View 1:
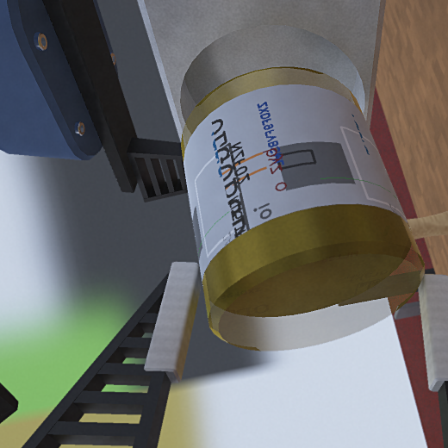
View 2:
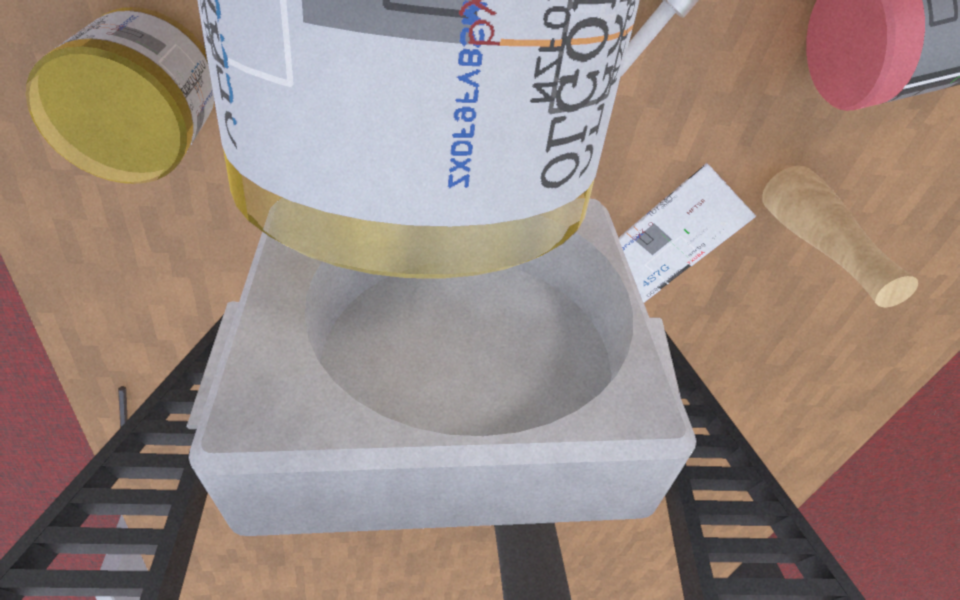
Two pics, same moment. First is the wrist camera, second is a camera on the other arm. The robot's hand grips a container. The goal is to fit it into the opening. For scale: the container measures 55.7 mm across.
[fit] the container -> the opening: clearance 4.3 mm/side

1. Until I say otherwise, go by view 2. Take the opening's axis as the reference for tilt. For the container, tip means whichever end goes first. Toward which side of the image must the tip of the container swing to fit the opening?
Right
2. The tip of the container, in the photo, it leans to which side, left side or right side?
left
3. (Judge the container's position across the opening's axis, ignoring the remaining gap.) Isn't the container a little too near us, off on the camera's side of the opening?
Yes
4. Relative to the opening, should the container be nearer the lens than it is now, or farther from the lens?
Farther
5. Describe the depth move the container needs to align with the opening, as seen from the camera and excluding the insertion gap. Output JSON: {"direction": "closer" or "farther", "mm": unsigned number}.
{"direction": "farther", "mm": 1.5}
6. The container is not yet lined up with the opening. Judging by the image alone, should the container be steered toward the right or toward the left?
Toward the right
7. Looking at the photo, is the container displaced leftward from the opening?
Yes
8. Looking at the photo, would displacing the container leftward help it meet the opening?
No
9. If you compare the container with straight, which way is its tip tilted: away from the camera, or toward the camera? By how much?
Toward the camera, 8 degrees
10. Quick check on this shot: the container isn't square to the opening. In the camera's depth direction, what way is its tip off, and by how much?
Toward the camera, 8°
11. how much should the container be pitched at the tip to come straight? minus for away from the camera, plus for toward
-8°
